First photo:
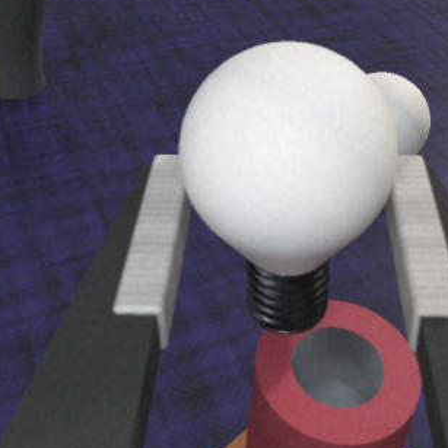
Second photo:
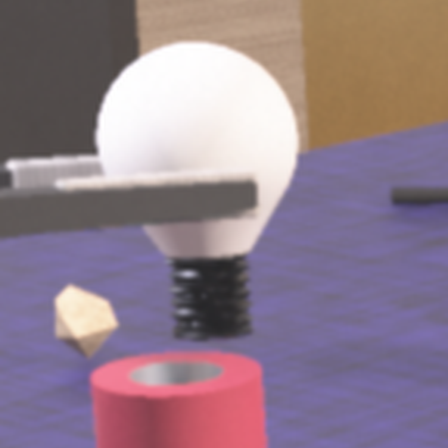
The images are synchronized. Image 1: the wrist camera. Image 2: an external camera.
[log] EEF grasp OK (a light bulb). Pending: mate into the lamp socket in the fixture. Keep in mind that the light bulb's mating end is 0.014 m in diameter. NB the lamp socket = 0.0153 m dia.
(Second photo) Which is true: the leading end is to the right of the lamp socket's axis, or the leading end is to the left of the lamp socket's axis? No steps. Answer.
Right

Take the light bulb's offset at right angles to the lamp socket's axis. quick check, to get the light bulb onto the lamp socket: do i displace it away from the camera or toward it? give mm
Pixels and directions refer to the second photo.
toward the camera, 10.4 mm

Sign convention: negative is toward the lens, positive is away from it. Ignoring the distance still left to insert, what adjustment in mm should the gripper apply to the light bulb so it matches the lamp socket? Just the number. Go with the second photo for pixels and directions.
-10.4

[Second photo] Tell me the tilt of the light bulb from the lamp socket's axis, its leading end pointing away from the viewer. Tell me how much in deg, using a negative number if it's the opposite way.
-6

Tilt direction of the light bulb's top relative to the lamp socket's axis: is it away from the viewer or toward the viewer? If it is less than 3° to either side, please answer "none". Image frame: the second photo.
Away
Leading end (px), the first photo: [287, 304]
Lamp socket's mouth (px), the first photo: [337, 365]
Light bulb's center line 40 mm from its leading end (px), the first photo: [287, 106]
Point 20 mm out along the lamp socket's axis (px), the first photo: [355, 279]
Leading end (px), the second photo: [213, 334]
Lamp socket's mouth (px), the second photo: [176, 373]
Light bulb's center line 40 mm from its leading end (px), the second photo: [195, 95]
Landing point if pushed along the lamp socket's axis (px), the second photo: [214, 354]
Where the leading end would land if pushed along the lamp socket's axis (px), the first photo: [285, 318]
